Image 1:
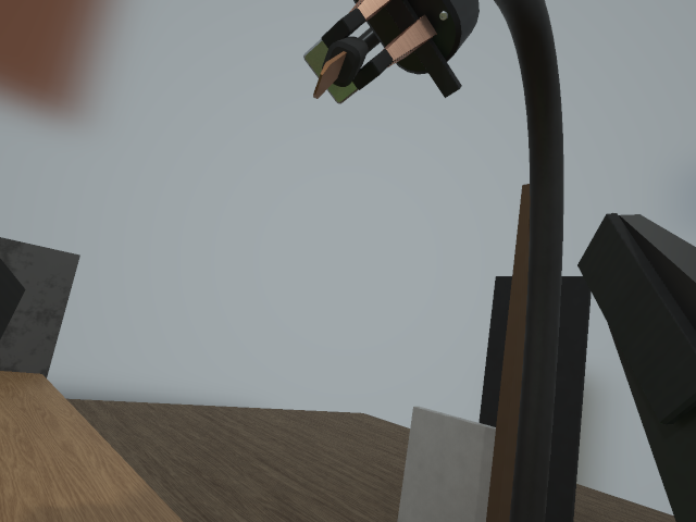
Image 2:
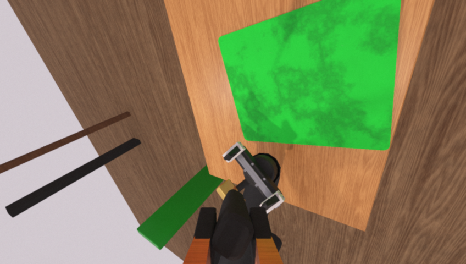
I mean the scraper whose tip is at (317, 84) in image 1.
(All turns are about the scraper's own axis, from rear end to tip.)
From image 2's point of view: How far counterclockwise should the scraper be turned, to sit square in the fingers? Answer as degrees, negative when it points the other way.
30
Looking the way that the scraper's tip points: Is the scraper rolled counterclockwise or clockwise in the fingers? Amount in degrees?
30° clockwise
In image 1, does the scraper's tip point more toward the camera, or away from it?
Toward
